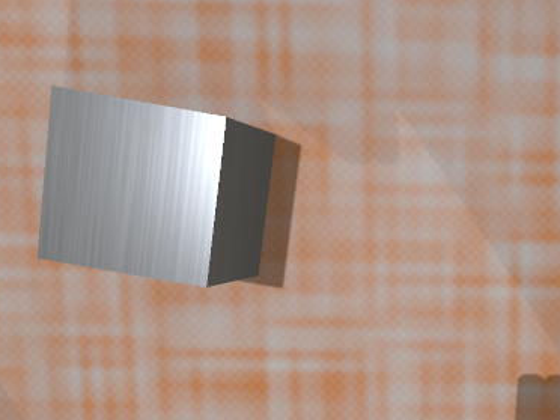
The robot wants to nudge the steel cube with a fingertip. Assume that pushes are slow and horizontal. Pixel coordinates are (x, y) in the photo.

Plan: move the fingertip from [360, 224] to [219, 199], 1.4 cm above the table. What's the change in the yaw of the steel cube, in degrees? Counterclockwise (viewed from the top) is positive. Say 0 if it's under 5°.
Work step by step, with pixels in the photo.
In the photo, it goes mostly left.
The center of mass is at [166, 191]. Projected to the push's height, it's at [173, 191].
The push's line passes through the center of mass.
Pushing left, through the center of mass, slides it with almost no turn.
Answer: 0
